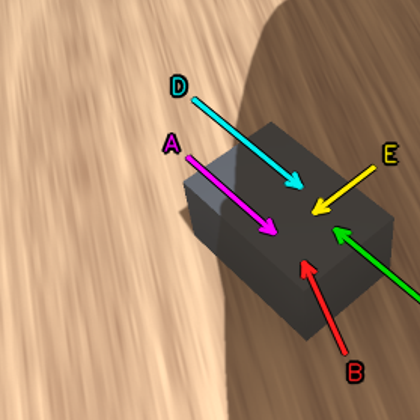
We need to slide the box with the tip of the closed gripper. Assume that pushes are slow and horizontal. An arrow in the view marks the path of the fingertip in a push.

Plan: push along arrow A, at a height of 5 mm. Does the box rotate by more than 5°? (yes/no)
no
